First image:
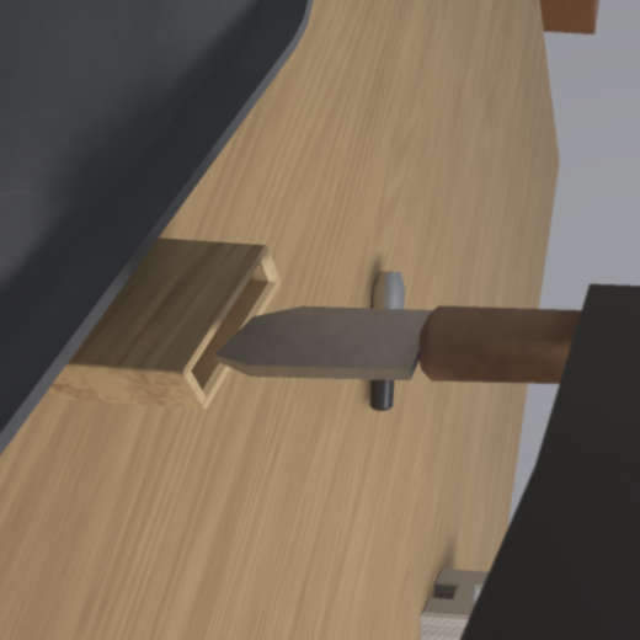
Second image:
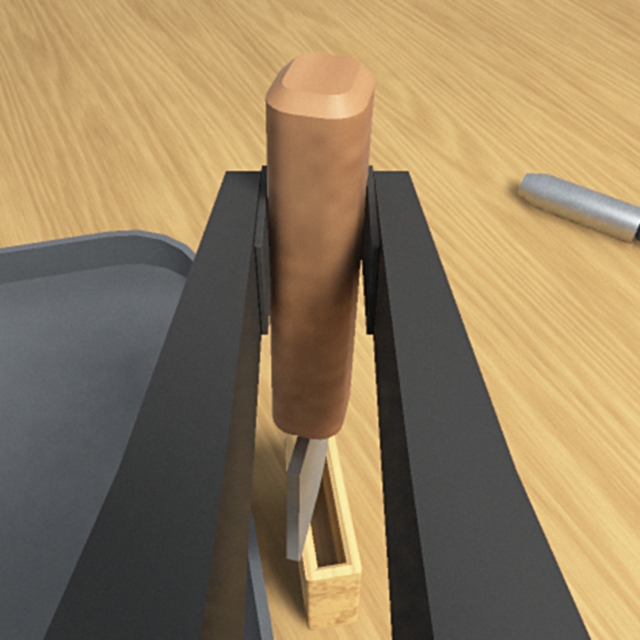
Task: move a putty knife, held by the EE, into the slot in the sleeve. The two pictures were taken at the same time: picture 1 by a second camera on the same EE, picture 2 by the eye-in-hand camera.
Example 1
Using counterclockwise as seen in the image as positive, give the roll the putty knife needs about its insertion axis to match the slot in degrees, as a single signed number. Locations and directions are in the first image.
22.2
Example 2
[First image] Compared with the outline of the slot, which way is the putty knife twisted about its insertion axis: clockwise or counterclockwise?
It's twisted clockwise.
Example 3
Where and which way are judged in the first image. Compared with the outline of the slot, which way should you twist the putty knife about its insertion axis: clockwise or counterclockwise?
Twist it counterclockwise.
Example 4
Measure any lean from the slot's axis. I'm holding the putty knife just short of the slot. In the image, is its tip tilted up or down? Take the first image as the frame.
Down
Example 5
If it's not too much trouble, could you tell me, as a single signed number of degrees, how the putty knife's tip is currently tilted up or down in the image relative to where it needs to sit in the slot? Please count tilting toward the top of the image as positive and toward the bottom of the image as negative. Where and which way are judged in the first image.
-2.5°
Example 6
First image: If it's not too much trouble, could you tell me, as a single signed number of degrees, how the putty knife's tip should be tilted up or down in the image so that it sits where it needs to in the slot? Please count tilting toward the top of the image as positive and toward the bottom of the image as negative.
+2.5°
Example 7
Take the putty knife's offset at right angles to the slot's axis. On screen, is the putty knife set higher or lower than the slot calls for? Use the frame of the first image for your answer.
lower
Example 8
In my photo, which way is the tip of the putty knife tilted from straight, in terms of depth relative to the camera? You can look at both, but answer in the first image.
Toward the camera
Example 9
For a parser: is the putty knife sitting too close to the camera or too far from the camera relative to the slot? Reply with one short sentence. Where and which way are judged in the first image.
It is too close to the camera.
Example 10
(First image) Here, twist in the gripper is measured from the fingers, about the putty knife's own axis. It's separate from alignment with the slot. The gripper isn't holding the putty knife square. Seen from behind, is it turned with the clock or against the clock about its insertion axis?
It's turned with the clock.
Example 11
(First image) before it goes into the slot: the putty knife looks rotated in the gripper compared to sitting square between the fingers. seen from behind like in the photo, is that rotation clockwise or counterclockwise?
clockwise
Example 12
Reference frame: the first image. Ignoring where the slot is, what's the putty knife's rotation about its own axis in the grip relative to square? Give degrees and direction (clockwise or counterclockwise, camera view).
12.8° clockwise
